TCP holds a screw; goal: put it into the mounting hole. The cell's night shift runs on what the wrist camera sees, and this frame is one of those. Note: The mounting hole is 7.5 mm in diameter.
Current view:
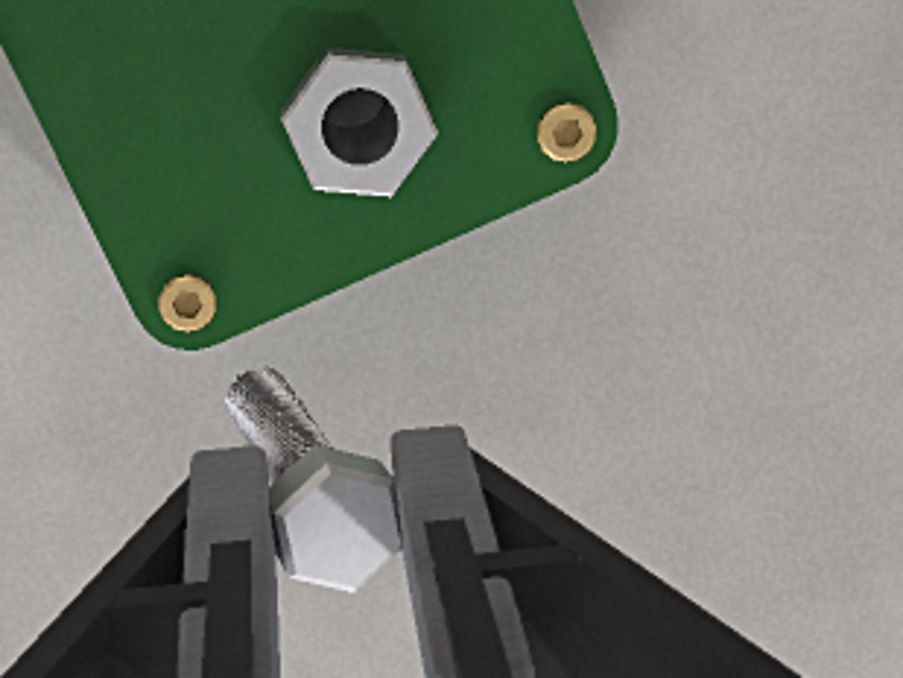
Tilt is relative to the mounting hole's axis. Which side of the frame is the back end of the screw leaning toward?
Right
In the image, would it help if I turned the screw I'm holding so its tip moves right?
Yes
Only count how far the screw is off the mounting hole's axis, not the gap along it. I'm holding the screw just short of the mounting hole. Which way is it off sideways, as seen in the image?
Left.
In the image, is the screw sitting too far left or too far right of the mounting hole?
Left
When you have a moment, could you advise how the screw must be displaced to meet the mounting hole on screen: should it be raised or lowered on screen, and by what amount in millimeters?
Raised, 19.8 mm
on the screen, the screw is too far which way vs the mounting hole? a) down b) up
a
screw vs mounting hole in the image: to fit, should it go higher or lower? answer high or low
high
